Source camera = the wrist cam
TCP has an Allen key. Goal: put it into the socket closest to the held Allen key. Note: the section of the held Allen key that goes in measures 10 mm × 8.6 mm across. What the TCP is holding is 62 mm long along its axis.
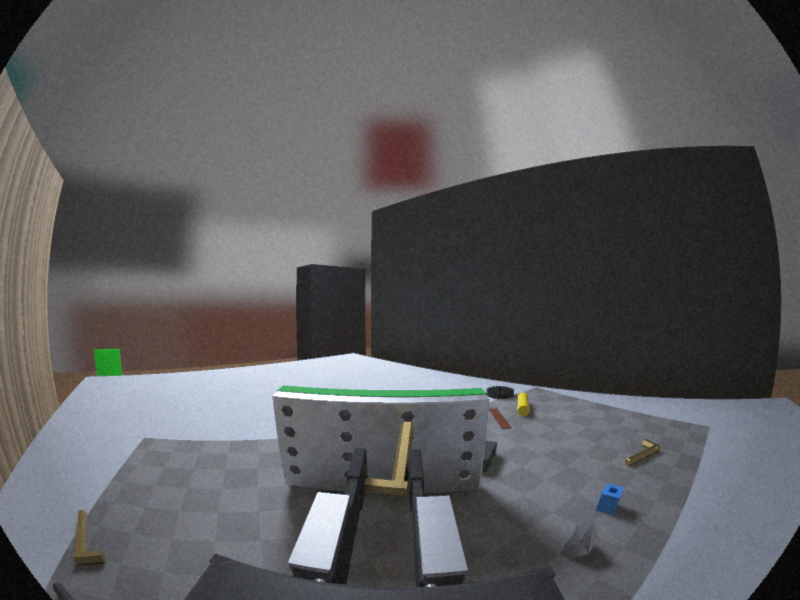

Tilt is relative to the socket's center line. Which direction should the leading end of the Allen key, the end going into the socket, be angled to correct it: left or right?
left
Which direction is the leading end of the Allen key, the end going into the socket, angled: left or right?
right
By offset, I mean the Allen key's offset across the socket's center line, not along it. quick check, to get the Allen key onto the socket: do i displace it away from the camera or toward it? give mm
toward the camera, 1.6 mm
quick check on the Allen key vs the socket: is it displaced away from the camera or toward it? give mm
away from the camera, 1.6 mm
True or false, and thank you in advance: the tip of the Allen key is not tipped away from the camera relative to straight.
True
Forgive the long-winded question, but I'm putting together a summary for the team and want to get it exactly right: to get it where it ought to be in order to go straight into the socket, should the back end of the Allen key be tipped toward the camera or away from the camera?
Toward
